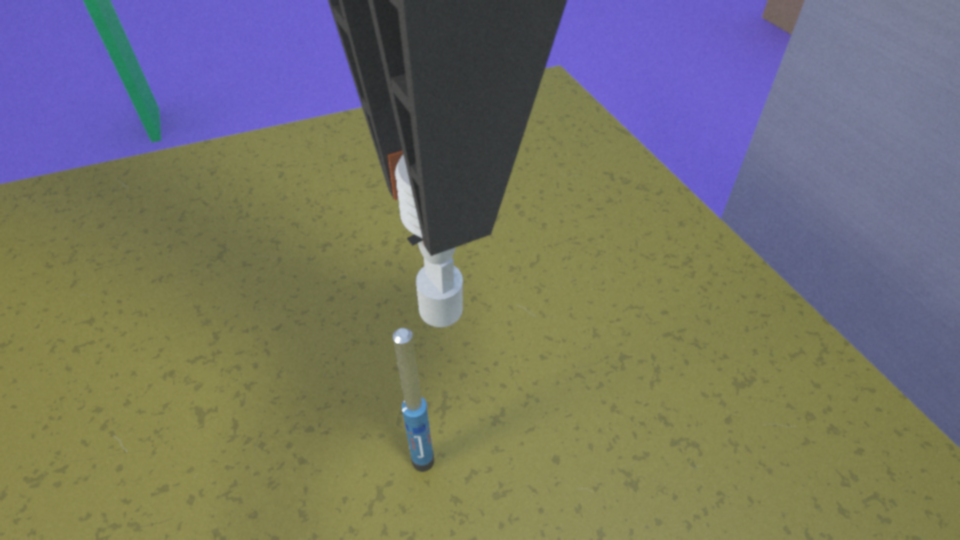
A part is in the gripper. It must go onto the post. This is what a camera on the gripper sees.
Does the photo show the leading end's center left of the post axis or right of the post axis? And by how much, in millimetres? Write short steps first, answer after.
Leading end at (440, 309), post at (402, 333)
Gap along the axis ≈ 8.1 mm
Pushed straight on, it lands at (442, 324)
Its miss has a component of 40.8 px right
Scale that way ≈ 3.0 px/mm
Offset = 40.8 / 3.0 = 13.6 mm
Answer: 13.6 mm right

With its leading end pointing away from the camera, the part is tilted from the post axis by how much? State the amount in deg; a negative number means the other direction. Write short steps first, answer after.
If it were straight, the part would be seen about 40° from end-on
It's seen about 33° from end-on
Its tail end leans 40 - 33 = 7° closer to the camera, so its leading end points farther from the camera
Answer: 7

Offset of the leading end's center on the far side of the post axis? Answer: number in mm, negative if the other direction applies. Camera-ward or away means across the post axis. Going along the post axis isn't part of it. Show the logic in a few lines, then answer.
Leading end at (440, 309), post at (402, 333)
Gap along the axis ≈ 8.1 mm
Pushed straight on, it lands at (442, 324)
Its miss has a component of 3.6 px farther from the camera
Scale that way ≈ 2.35 px/mm
Offset = 3.6 / 2.35 = 1.5 mm
Answer: 1.5
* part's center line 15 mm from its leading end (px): (439, 282)
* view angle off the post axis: 38°
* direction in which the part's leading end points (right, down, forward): [-0.03, 0.59, 0.81]
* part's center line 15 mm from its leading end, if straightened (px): (438, 277)
